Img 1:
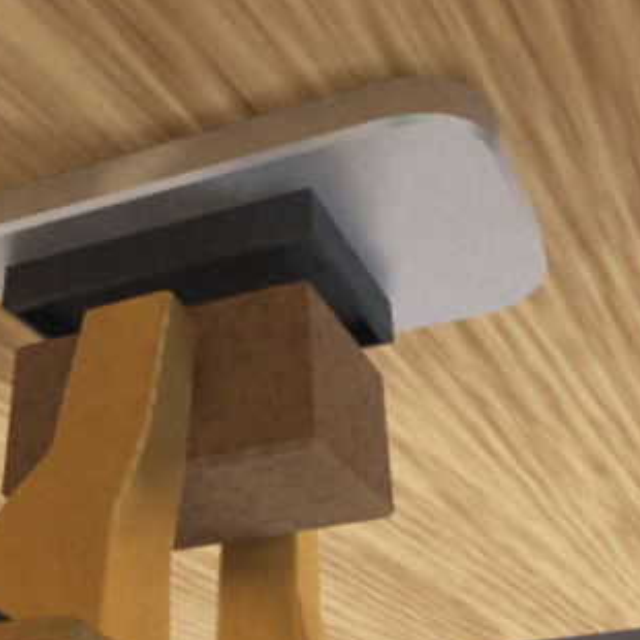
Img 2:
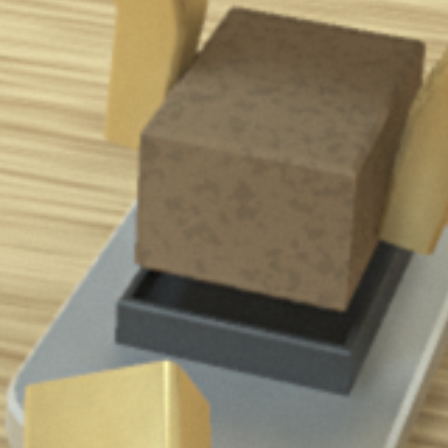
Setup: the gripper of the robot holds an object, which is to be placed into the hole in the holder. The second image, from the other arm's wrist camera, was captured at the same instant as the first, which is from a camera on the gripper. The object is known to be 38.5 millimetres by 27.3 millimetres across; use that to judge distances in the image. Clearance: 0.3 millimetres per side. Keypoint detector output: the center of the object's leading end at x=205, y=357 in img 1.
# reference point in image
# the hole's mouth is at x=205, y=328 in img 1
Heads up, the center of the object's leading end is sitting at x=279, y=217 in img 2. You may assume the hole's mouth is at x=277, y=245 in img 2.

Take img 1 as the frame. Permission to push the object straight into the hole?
Yes. It's lined up and straight, so slide it straight in.
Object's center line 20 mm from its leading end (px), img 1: x=204, y=508
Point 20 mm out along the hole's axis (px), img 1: x=204, y=474
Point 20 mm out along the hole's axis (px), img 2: x=286, y=111
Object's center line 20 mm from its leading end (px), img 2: x=289, y=83
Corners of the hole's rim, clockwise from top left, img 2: x=219, y=158, x=414, y=197, x=344, y=345, x=129, y=297
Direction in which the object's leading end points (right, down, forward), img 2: [-0.02, 0.92, 0.39]
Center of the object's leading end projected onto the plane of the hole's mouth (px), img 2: x=277, y=245
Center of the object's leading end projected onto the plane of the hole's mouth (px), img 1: x=205, y=327
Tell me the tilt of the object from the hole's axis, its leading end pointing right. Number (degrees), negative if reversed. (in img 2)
0
